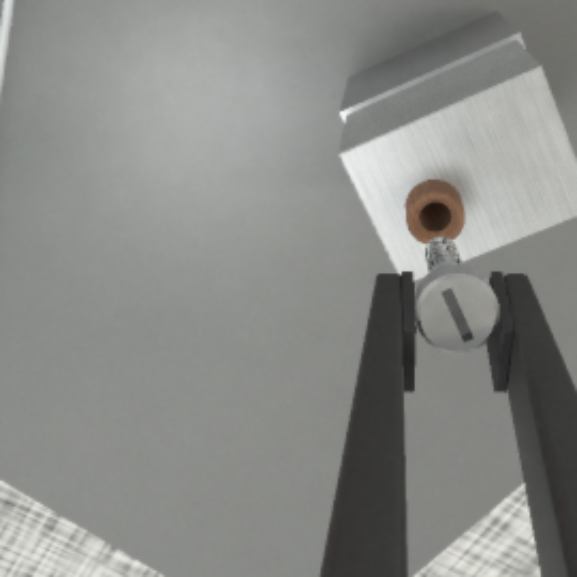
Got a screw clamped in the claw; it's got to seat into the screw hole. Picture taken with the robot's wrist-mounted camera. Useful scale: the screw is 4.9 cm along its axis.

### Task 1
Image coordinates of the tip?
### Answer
[440, 251]
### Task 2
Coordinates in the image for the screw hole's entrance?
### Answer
[435, 219]
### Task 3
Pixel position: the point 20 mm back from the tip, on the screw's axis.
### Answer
[446, 273]
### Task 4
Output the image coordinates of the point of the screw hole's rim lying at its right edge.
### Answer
[451, 217]
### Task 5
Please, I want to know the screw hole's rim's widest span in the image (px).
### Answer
33
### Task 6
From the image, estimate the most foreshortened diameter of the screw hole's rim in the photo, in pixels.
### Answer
30
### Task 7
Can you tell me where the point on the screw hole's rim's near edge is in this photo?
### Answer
[433, 204]
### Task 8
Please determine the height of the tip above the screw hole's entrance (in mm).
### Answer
23.1
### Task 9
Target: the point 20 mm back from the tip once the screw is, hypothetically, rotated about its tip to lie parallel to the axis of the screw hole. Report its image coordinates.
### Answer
[446, 290]
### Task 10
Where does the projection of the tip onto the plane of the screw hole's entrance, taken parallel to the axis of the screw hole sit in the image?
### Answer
[435, 215]
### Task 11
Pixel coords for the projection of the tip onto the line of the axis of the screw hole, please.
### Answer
[440, 256]
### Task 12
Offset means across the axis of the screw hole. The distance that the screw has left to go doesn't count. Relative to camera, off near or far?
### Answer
Near
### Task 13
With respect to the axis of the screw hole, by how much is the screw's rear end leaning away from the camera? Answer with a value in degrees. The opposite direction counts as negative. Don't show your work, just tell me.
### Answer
-12
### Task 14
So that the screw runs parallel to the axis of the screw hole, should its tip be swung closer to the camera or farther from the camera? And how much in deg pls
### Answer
12° closer
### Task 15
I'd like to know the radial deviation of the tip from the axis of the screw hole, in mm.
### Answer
1.3
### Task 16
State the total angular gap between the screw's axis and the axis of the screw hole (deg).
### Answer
12
